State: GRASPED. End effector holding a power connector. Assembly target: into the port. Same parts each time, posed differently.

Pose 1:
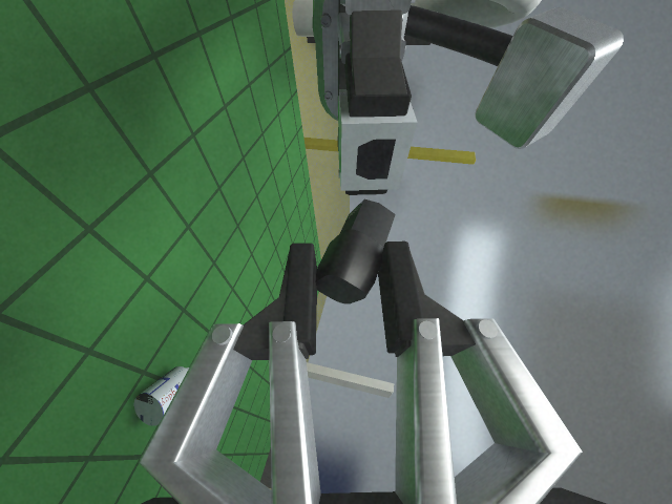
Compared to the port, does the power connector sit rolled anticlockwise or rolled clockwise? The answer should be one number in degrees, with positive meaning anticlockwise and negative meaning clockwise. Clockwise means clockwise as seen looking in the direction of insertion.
-28

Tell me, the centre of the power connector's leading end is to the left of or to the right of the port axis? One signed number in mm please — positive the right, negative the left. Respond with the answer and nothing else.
-5

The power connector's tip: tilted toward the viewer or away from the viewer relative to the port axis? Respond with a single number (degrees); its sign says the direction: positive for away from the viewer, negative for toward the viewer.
+6

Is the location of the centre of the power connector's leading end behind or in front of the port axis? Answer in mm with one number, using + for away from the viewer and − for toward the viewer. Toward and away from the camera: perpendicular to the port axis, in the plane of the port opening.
+14

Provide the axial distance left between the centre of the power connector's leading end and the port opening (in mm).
14 mm

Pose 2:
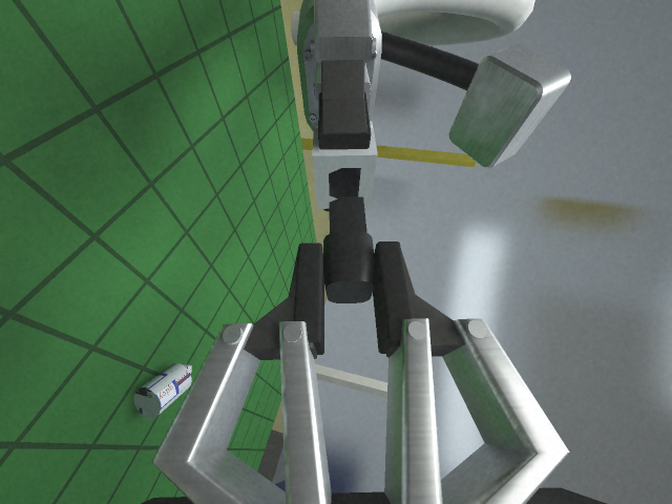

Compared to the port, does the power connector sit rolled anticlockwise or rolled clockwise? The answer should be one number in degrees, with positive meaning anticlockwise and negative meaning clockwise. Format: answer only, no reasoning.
0

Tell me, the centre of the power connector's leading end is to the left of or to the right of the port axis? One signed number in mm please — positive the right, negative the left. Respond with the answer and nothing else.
0

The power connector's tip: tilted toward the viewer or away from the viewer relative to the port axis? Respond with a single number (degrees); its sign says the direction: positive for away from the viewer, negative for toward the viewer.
0

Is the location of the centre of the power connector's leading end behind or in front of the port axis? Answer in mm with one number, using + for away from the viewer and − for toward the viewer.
0

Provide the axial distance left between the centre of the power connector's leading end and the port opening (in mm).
15 mm

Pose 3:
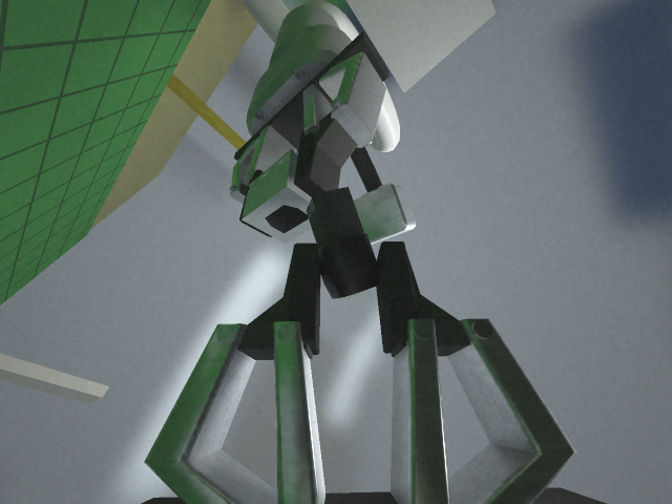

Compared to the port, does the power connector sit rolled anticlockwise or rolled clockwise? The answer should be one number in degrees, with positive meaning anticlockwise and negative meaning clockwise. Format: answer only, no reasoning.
+38

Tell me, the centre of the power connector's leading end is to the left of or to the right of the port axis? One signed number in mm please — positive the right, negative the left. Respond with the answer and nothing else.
+15

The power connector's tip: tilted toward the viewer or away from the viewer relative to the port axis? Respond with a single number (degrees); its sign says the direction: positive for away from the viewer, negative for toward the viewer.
-22

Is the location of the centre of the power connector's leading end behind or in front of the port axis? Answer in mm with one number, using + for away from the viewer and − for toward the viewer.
-21

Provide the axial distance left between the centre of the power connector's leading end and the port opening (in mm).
7 mm

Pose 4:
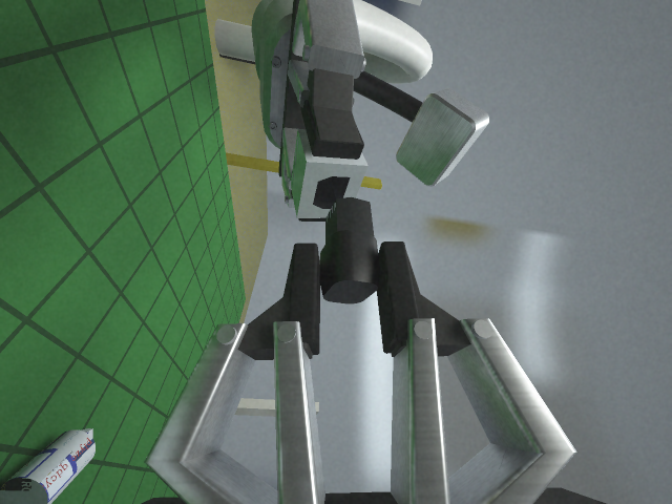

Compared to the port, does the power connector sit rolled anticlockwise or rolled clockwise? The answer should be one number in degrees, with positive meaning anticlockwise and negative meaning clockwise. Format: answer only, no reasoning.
-7

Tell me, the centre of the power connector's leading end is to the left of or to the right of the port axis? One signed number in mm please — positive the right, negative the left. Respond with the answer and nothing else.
+4

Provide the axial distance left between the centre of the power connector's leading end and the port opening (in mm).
12 mm

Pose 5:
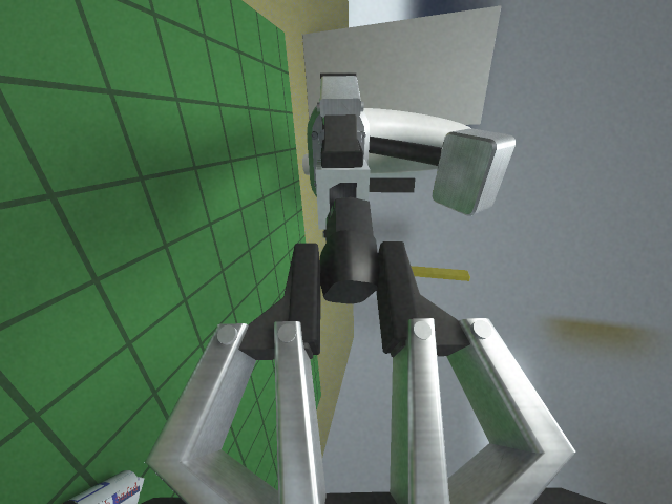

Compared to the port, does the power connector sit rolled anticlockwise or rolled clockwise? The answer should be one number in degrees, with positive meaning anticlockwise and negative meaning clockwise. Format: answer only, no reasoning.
-19

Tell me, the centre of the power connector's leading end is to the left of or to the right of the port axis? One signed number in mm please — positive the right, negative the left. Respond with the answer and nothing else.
+1

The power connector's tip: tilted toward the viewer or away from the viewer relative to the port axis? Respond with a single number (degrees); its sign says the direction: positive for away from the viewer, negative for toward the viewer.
-26

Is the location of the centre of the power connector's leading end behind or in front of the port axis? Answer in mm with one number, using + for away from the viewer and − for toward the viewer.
-4

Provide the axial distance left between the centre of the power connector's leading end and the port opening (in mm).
24 mm

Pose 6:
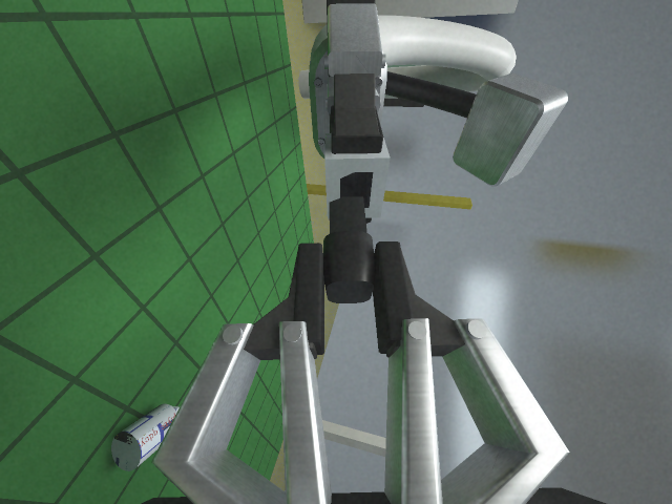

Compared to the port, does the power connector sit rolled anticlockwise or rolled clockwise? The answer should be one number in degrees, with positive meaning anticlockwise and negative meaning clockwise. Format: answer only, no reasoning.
0

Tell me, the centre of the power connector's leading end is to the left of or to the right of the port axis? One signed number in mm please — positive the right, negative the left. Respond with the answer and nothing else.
-5

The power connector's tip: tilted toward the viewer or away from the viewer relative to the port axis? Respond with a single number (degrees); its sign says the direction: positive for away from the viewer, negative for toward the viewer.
-9

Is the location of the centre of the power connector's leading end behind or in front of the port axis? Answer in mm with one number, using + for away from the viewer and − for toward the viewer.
+1

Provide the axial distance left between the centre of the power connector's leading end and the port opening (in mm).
12 mm

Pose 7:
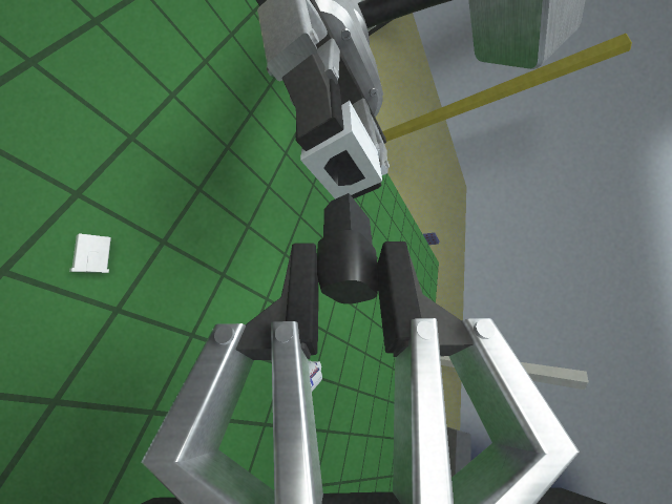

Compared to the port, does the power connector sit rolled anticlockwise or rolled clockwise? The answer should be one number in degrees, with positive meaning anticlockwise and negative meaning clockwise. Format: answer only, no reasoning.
0

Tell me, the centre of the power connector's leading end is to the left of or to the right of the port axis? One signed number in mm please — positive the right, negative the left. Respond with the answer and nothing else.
0

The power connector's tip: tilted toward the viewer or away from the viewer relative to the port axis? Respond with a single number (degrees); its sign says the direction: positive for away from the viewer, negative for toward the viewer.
0

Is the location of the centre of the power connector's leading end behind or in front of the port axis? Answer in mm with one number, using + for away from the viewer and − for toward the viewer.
0

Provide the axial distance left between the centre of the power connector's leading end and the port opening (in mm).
24 mm

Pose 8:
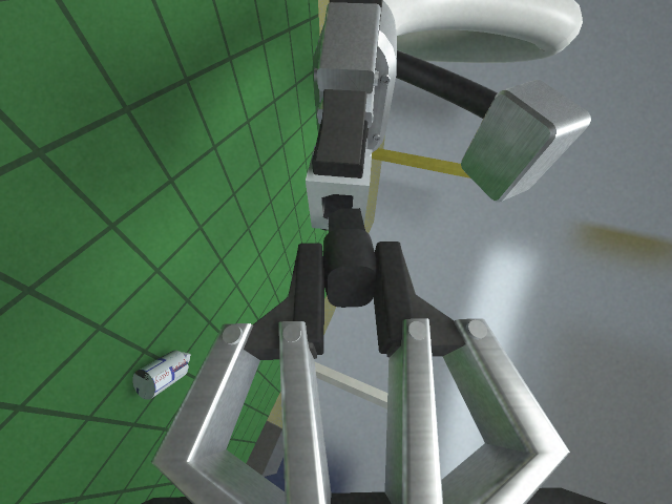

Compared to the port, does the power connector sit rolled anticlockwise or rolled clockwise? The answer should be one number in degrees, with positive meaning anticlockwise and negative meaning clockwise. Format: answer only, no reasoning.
0

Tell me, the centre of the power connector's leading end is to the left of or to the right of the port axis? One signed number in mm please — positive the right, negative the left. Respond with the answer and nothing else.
+4

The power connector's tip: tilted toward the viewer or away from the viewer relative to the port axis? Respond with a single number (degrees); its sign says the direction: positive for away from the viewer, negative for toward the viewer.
+19

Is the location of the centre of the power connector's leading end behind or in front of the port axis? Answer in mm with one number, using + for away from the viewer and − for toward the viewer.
0

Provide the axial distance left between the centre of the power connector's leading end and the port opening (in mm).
9 mm
